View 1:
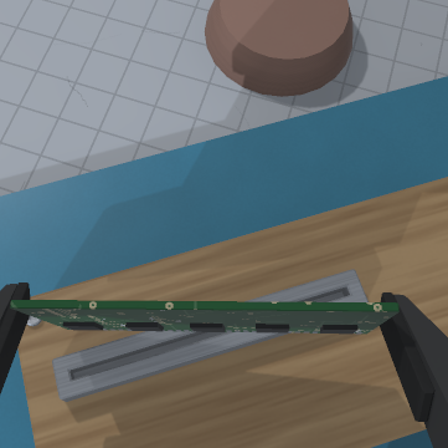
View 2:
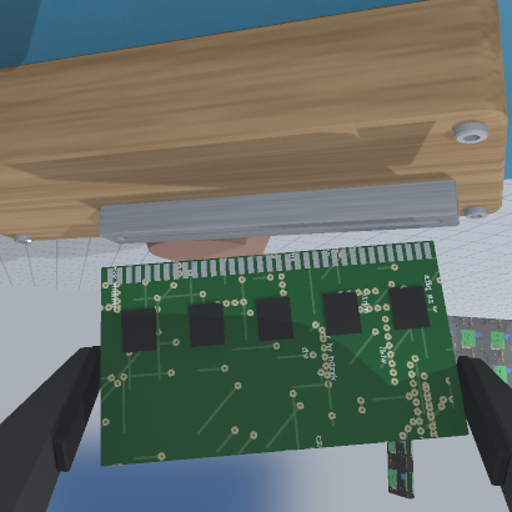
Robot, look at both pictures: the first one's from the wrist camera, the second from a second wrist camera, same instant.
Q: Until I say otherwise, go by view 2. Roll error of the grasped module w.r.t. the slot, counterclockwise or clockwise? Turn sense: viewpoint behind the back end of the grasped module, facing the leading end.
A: clockwise

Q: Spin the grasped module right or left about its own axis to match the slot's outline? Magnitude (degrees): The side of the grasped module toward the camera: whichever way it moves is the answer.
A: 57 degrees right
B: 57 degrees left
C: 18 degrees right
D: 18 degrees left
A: D

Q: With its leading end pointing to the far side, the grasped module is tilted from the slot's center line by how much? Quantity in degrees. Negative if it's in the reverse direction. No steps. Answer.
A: 5

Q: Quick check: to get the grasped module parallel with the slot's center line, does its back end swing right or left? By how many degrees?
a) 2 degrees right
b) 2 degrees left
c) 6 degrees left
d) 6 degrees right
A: c

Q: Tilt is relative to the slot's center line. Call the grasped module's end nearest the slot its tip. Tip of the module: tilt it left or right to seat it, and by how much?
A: Right by 6°
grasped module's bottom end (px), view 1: [213, 328]
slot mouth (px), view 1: [213, 331]
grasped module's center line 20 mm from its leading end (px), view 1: [206, 318]
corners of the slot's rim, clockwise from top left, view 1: [72, 369], [344, 286], [347, 295], [74, 378]
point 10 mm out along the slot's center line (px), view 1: [214, 323]
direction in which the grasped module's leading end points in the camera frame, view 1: [0.12, 0.36, 0.92]
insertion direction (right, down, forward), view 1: [0.01, 0.44, 0.90]
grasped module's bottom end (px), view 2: [267, 254]
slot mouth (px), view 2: [267, 231]
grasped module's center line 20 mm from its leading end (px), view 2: [276, 348]
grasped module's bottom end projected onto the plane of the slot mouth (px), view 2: [268, 230]
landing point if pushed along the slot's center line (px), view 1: [212, 332]
